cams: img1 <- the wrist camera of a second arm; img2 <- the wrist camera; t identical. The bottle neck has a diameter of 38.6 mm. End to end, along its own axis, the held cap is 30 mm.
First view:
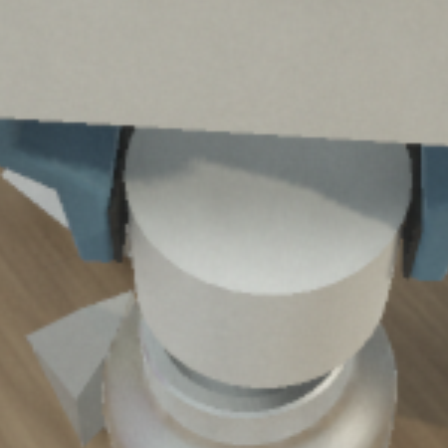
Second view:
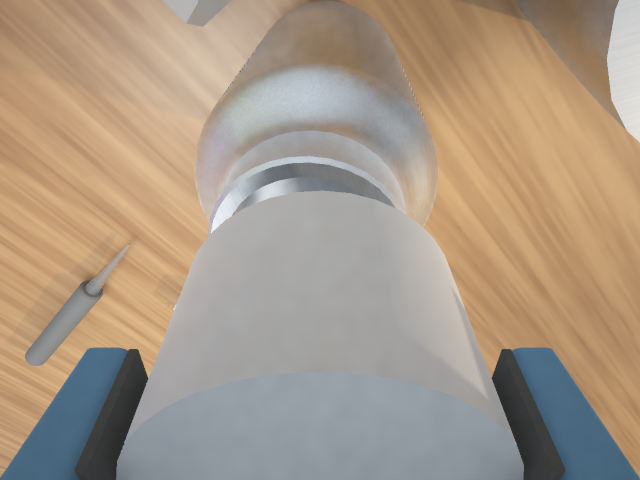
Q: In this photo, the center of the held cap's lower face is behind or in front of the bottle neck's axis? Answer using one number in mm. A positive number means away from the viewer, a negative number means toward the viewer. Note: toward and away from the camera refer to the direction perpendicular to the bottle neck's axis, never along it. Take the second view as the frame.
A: -0.5
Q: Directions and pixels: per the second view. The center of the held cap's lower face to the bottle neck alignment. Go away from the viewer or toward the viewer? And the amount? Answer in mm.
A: 0.5 mm away
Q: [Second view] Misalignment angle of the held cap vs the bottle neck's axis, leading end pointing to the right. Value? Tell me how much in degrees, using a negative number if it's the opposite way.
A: -2
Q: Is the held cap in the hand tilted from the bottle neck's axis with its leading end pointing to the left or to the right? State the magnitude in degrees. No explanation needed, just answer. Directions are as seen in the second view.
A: 2° left
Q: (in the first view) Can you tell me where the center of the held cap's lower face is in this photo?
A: (262, 272)
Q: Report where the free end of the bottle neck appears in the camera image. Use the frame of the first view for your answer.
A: (247, 314)
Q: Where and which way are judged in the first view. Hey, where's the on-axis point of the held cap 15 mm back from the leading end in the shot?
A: (266, 223)
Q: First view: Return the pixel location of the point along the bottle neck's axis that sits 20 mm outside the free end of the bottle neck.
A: (245, 255)
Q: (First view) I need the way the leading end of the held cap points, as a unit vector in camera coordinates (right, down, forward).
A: [-0.08, 0.59, 0.80]
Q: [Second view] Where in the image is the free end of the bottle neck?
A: (308, 252)
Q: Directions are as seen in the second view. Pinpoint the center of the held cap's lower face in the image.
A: (320, 304)
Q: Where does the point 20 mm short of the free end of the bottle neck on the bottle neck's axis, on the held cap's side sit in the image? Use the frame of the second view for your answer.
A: (300, 330)
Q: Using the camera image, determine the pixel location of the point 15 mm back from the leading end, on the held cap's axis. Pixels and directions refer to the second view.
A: (320, 382)
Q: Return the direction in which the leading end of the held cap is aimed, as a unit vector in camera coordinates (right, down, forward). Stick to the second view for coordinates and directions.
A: [0.00, -0.58, 0.82]
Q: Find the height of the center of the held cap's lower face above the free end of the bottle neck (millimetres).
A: 14.4
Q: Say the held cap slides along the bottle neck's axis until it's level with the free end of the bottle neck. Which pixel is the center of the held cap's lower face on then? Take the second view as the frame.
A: (323, 251)
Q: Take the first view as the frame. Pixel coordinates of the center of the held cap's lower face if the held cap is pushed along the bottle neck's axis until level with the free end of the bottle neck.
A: (263, 313)
